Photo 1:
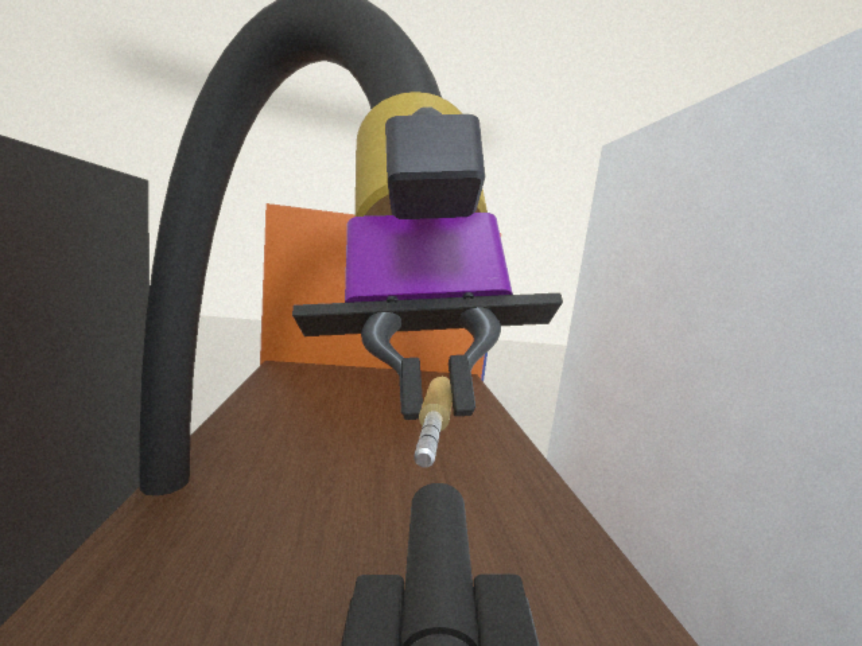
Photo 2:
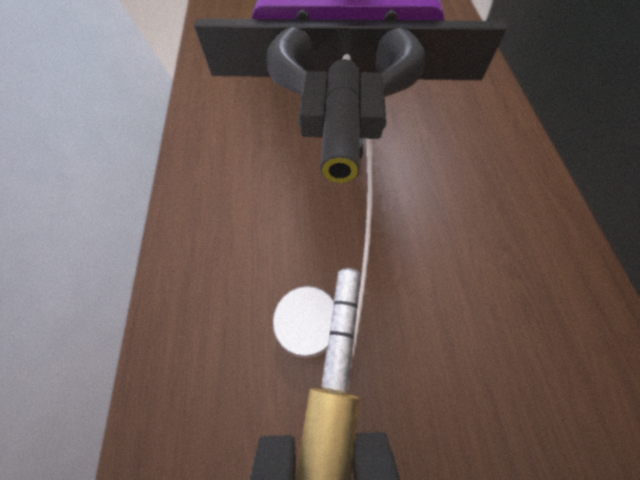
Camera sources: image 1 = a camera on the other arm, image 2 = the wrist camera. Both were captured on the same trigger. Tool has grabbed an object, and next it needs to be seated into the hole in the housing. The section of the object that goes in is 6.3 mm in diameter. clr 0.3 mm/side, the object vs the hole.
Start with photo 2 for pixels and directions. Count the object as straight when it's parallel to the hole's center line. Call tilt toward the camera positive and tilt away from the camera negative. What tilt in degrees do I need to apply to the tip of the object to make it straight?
-5°
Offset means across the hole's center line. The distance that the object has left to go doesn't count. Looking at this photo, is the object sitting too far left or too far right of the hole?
It's sitting too far right.
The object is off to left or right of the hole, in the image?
Right
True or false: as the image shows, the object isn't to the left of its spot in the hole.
True
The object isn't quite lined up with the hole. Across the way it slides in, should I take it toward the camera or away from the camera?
toward
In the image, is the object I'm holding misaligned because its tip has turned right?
Yes
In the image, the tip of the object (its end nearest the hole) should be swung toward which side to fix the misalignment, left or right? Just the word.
left
